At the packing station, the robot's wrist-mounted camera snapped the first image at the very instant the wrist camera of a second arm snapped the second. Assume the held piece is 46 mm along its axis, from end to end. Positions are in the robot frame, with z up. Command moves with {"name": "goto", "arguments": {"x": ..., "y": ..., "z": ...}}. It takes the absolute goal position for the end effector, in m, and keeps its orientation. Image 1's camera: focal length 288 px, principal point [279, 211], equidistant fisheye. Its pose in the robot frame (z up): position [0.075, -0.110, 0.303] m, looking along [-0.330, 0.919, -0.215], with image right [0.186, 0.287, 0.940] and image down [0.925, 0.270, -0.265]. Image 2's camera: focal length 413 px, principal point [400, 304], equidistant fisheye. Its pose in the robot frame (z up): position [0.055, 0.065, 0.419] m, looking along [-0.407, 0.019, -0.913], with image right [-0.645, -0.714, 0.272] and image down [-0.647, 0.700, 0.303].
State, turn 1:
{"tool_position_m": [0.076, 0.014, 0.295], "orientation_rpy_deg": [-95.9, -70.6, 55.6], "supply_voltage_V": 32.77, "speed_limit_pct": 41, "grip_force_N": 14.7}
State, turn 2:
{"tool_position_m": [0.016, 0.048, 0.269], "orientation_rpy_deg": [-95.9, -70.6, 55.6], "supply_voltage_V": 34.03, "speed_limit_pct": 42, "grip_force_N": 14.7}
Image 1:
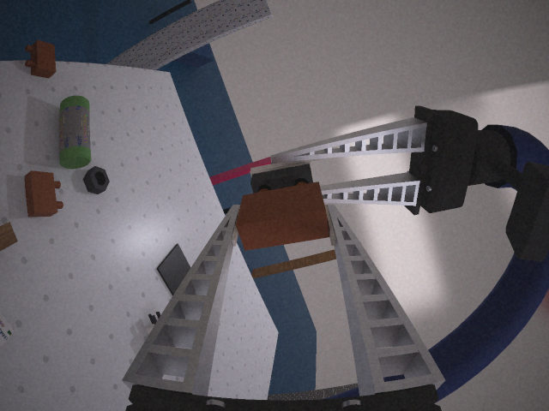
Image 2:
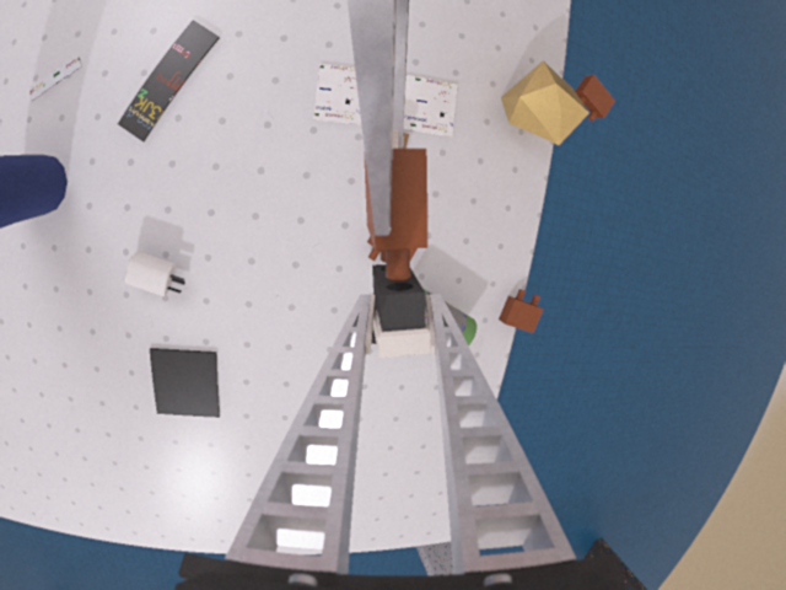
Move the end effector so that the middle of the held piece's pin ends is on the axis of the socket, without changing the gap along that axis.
{"name": "goto", "arguments": {"x": 0.016, "y": 0.048, "z": 0.269}}
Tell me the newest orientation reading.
[-95.9, -70.6, 55.6]
